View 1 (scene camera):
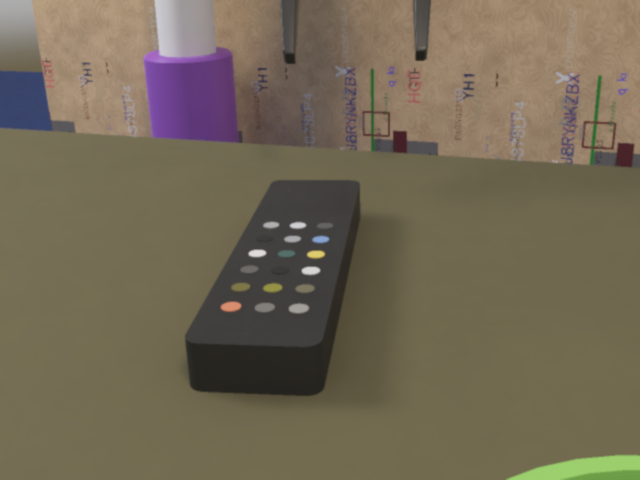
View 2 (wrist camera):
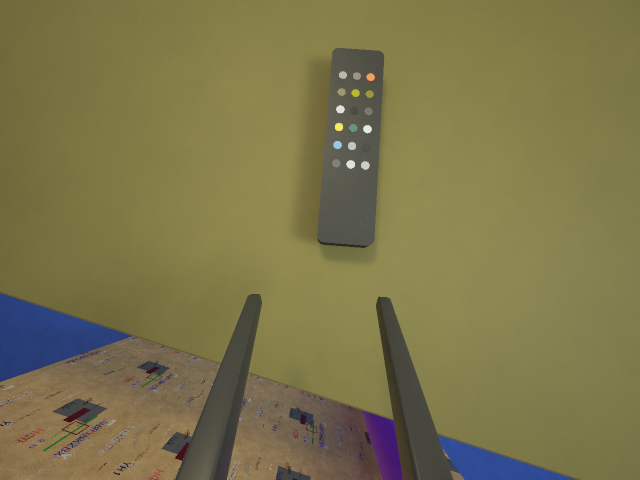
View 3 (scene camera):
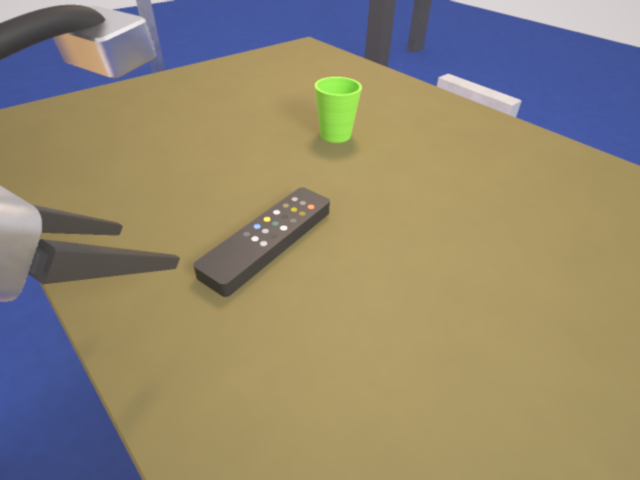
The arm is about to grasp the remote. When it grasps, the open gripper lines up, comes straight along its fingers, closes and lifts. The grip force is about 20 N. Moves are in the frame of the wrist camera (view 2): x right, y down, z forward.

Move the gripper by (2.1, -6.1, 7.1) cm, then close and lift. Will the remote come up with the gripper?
Yes.

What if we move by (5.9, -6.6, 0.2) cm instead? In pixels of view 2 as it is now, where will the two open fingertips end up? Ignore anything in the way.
(368, 179) and (482, 182)

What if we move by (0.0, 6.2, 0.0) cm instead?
(261, 410) and (377, 413)
